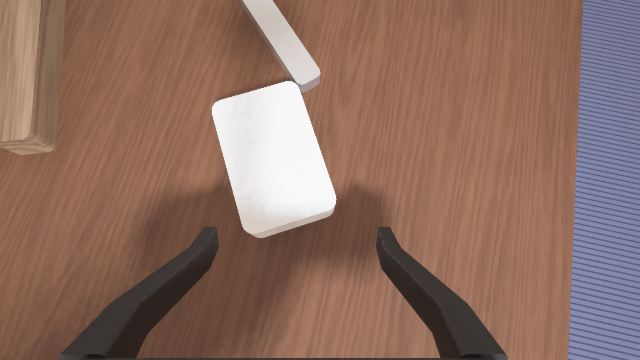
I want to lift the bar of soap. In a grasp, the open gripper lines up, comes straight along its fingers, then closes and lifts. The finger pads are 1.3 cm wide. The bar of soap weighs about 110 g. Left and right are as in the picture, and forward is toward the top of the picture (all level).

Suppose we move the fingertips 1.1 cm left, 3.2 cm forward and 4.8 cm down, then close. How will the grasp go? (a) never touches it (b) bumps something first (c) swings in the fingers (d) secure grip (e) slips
d
